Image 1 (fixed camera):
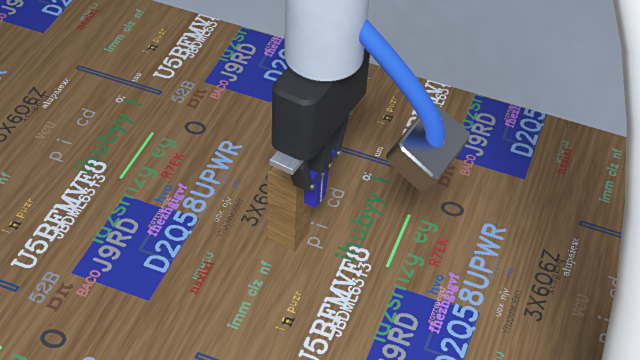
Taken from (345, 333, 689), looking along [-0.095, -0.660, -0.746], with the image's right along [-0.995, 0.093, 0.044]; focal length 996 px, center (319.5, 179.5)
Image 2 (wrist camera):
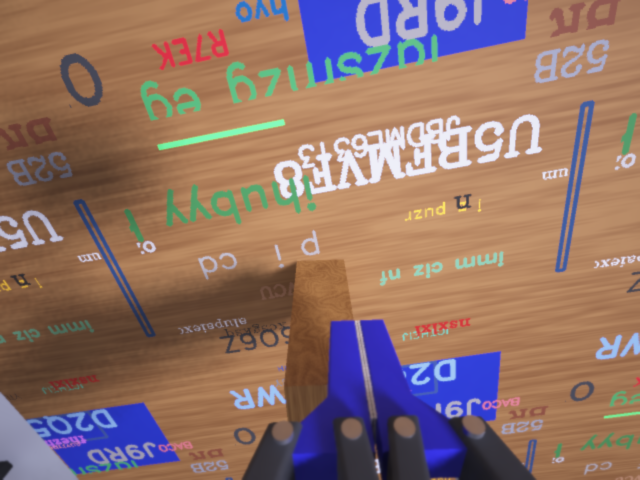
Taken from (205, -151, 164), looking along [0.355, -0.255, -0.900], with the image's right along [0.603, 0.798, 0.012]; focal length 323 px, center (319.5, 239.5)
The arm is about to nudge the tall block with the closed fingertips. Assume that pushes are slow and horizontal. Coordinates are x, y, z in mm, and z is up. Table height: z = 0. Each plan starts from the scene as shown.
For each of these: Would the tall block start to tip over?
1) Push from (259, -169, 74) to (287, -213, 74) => Yes.
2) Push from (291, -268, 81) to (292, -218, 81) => Yes.
